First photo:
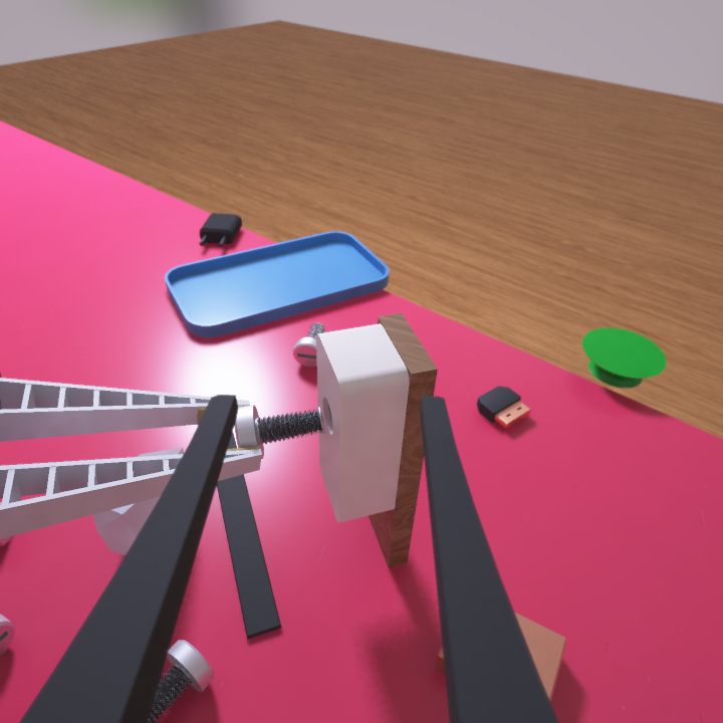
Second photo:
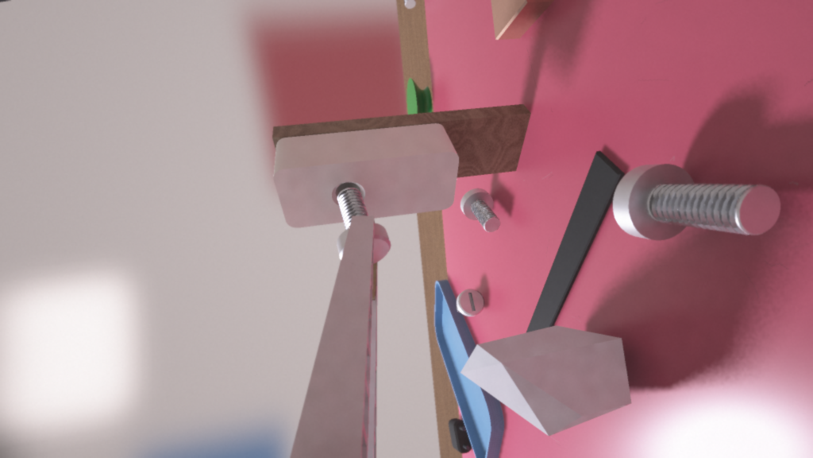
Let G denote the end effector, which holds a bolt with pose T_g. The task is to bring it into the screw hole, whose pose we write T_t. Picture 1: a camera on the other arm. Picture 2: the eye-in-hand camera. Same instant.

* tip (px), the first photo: (322, 420)
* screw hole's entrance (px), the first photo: (327, 415)
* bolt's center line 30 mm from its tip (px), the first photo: (251, 432)
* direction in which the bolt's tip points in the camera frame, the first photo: [0.98, -0.17, 0.07]
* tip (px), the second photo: (349, 195)
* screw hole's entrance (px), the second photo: (348, 194)
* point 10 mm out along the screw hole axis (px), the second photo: (350, 208)
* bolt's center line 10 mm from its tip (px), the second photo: (353, 210)
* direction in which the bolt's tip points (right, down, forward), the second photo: [-0.29, -0.77, 0.57]
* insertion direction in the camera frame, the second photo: [-0.18, -0.70, 0.70]
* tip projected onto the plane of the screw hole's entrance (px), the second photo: (348, 191)
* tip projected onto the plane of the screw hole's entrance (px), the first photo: (329, 418)
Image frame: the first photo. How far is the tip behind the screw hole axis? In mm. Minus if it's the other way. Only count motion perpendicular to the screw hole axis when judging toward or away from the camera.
-1.1
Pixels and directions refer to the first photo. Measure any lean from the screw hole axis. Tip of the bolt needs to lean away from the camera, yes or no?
Yes
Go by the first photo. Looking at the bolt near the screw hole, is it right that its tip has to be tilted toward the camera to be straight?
No
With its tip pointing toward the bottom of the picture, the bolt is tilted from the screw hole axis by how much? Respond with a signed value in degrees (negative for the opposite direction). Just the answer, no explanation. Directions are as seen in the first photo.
1
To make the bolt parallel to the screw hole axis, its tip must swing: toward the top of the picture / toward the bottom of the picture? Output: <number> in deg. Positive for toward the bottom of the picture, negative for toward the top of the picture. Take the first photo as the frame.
-1
